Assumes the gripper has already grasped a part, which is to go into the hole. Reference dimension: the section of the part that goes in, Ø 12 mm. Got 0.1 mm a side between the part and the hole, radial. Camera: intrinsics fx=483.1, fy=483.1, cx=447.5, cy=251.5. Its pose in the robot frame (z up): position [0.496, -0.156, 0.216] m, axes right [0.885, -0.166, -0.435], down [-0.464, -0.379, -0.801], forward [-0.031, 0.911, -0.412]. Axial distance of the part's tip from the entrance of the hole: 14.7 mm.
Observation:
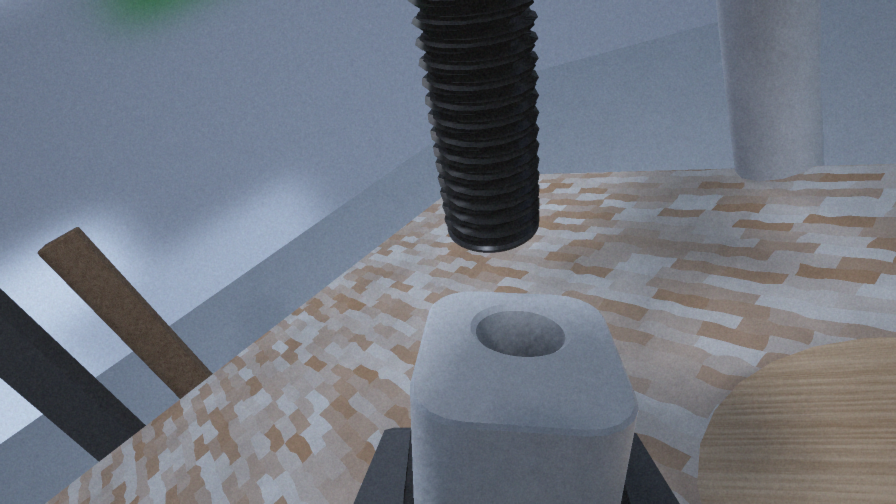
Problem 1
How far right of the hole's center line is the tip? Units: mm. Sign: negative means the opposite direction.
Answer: -4.3
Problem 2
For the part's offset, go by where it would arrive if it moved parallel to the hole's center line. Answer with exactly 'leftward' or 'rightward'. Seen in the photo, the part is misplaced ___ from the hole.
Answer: leftward
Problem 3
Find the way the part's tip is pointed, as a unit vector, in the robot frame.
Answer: [-0.26, 0.26, -0.93]
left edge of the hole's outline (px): [476, 324]
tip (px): [493, 225]
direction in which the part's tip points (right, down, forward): [0.13, 0.77, 0.62]
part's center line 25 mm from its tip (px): [473, 12]
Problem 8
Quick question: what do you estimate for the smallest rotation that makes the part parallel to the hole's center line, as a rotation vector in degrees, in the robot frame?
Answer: [-13, 10, 7]
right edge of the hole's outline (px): [565, 330]
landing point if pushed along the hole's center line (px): [489, 326]
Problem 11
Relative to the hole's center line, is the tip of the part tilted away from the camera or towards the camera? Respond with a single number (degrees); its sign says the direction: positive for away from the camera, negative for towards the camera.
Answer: 17
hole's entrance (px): [520, 327]
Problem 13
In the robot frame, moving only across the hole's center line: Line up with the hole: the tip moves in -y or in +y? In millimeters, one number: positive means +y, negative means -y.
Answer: -1.1
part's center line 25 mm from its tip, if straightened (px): [501, 4]
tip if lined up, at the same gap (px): [527, 226]
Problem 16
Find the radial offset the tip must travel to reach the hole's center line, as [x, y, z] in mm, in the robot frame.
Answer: [3.7, -1.1, -1.8]
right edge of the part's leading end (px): [539, 224]
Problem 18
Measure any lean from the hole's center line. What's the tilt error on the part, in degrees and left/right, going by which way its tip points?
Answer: 5° right
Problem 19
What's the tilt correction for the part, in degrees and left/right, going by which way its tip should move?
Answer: 5° left
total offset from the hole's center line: 4.3 mm
